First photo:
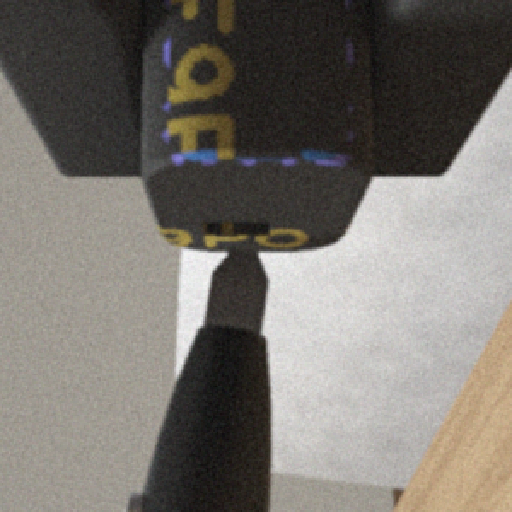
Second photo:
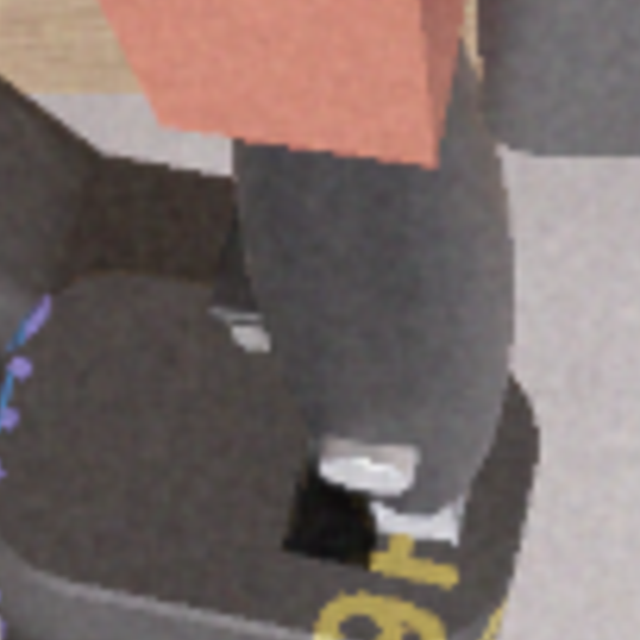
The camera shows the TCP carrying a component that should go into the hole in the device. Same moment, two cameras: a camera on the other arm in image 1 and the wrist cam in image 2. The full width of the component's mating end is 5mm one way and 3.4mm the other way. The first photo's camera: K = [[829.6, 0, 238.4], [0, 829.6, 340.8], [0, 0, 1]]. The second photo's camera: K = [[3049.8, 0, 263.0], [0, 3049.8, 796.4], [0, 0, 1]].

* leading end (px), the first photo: (244, 253)
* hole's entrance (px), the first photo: (236, 228)
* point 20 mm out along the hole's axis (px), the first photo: (236, 470)
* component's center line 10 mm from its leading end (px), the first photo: (227, 362)
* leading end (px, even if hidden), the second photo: (432, 498)
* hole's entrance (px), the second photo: (338, 503)
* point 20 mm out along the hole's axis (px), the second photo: (361, 299)
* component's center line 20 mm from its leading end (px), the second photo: (402, 351)
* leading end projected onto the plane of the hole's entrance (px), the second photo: (430, 508)
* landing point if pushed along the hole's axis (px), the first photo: (244, 241)
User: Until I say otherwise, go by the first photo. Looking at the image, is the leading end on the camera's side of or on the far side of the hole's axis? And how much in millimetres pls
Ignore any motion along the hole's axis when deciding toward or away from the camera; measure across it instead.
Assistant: 4.1 mm to the far side
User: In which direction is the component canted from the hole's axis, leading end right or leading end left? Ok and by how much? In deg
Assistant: 8 deg right
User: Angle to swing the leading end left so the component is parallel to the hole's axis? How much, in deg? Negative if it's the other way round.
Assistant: 8
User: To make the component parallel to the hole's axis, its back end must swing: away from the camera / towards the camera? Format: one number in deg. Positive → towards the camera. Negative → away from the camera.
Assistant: -6
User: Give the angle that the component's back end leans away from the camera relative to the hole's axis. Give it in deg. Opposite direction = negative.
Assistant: -6
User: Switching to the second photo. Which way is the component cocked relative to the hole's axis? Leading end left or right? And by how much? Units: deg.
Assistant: 7 deg right
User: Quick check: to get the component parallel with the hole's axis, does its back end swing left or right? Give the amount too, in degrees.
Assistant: 7 deg right
